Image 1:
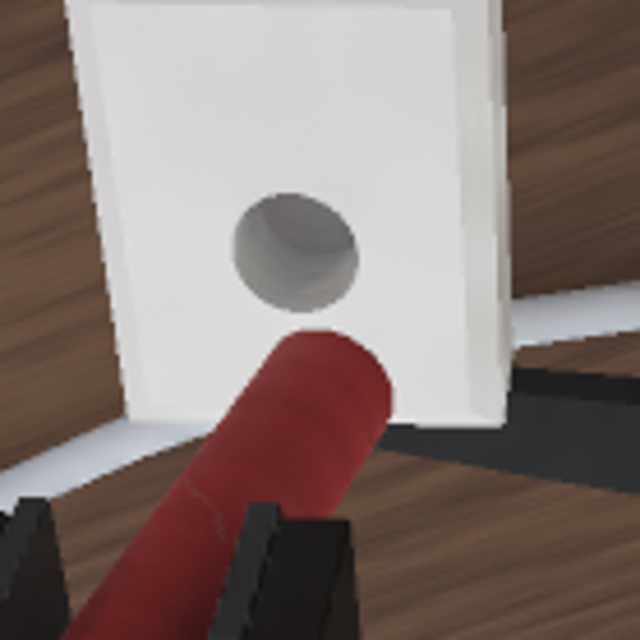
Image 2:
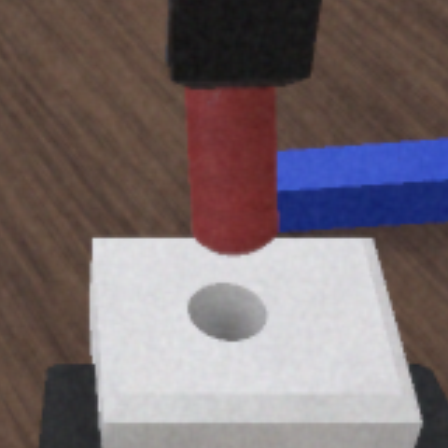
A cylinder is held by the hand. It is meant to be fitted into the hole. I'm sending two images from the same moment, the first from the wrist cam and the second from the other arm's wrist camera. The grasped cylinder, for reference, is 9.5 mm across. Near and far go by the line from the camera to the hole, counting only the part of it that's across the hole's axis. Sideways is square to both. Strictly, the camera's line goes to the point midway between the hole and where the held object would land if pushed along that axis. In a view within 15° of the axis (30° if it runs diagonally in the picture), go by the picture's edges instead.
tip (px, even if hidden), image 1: (336, 378)
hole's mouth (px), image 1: (295, 254)
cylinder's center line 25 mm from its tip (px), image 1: (191, 592)
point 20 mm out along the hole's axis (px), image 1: (252, 367)
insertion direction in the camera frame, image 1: [0.00, -0.57, 0.82]
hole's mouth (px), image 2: (227, 311)
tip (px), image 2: (235, 239)
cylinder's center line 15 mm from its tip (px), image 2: (230, 118)
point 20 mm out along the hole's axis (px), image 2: (247, 192)
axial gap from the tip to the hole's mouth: 1.8 cm
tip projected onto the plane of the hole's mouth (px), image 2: (218, 344)
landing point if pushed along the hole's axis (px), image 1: (367, 276)
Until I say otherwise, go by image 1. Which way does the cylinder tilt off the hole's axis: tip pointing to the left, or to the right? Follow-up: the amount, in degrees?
right, 10 deg
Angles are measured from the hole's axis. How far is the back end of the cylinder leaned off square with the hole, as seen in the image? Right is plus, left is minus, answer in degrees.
-10°
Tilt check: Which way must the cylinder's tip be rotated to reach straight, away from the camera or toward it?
The tip must be rotated 12° away from the camera.
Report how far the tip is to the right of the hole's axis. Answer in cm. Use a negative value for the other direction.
0.6
